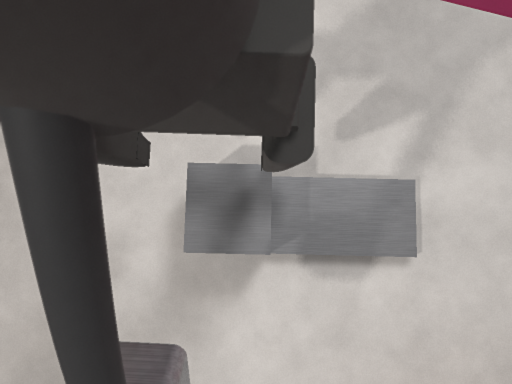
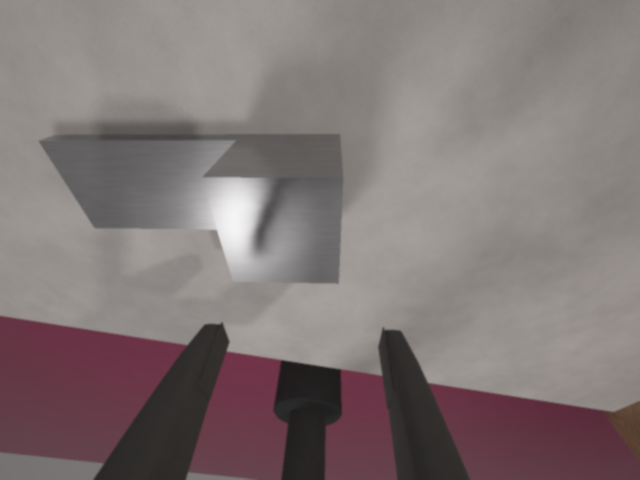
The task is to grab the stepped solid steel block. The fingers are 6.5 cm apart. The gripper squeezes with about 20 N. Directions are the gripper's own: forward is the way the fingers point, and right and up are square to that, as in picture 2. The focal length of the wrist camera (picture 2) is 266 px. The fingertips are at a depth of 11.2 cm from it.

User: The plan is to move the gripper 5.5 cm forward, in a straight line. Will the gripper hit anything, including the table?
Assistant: Yes

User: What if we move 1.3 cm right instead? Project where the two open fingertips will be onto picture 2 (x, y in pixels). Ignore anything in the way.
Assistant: (255, 333) and (410, 338)

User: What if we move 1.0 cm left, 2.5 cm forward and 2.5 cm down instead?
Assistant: (231, 318) and (348, 322)

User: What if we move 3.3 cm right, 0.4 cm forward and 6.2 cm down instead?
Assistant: (307, 391) and (421, 395)

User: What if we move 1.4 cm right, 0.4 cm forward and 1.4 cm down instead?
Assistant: (265, 343) and (404, 347)

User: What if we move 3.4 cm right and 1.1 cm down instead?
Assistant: (306, 349) and (453, 354)

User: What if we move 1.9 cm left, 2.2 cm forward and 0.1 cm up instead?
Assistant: (201, 290) and (334, 294)

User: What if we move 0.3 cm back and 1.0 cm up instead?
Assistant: (218, 324) and (384, 329)
